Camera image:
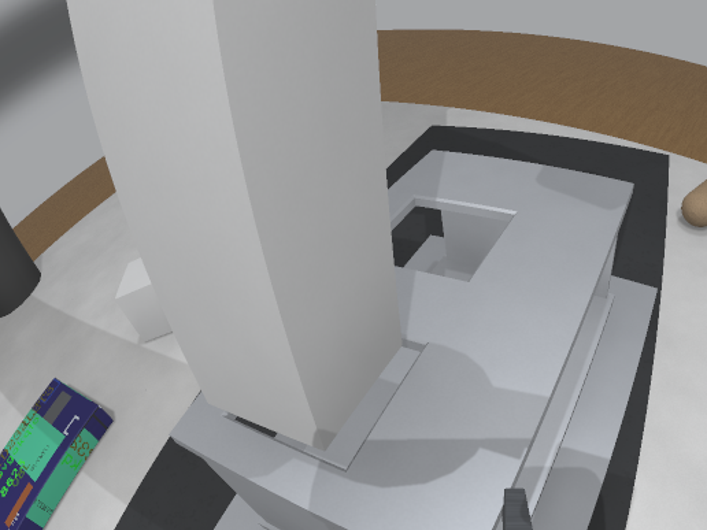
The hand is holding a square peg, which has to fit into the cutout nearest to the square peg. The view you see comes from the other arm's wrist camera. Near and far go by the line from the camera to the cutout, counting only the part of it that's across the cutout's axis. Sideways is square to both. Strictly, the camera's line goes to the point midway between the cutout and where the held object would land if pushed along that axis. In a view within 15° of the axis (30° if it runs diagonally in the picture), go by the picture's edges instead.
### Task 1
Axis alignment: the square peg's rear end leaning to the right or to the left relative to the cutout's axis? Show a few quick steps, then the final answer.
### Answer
Tip at (304, 373)
50 mm back along its center line: (257, 200)
If it were straight, that would be at (231, 216)
The difference has a component of 29.9 px to the right
At about 4.9 px/mm, that's 29.9 / 4.9 = 6.1 mm
Its rear end leans asin(6.1 / 50) = 7° that way, so its tip points to the left
So: right
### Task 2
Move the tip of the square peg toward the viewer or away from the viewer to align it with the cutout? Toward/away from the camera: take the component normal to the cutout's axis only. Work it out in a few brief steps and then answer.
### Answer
Tip at (304, 373), cutout at (322, 377)
Gap along the axis ≈ 7.3 mm
Pushed straight in, it lands at (312, 389)
Its miss has a component of 6.5 px toward the viewer
Scale that way ≈ 2.58 px/mm
Offset = 6.5 / 2.58 = 2.5 mm
So: away
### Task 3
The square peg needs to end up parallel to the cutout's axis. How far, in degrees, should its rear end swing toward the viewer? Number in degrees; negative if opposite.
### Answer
3
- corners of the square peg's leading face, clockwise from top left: (290, 315), (402, 345), (325, 451), (208, 403)
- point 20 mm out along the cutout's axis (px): (299, 328)
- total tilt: 8°
